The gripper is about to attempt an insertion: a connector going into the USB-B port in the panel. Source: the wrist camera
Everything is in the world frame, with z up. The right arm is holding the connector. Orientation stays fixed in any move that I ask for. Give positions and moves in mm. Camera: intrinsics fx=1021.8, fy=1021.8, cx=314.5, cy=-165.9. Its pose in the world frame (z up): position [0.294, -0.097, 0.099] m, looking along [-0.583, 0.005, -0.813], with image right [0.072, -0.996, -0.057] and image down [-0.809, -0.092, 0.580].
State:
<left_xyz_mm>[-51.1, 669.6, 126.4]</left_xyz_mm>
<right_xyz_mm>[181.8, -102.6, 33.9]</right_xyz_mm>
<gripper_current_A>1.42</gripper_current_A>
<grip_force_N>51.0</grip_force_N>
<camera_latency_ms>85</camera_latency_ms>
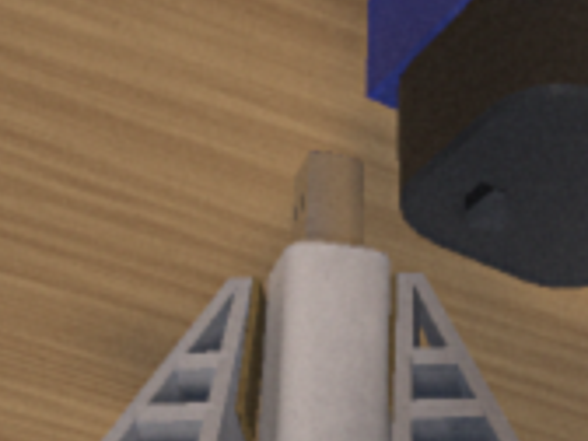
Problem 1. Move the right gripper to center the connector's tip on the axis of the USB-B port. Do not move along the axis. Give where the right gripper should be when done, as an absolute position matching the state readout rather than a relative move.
[172.3, -124.2, 33.9]

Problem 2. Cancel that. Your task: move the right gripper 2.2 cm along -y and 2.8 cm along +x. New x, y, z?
[209.8, -124.6, 33.9]
